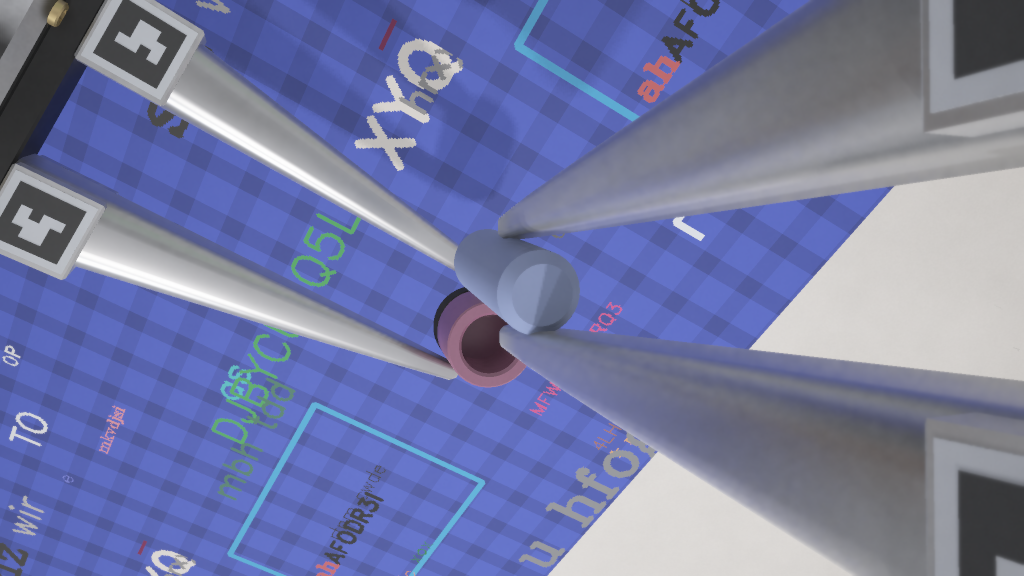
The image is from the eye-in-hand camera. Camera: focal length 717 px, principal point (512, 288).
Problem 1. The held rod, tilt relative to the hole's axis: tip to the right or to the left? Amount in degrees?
0°

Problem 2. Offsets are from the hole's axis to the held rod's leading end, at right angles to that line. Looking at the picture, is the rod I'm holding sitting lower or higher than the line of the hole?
higher

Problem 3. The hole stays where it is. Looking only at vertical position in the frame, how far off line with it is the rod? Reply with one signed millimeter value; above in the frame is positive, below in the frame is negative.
+24 mm
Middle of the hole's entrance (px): (491, 344)
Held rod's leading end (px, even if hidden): (484, 260)
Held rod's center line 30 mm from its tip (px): (525, 285)
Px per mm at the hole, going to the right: 4.0
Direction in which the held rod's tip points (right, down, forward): [-0.26, -0.17, 0.95]
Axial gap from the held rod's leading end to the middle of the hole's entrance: 24 mm
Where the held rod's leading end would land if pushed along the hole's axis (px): (461, 247)
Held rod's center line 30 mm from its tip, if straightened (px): (525, 285)
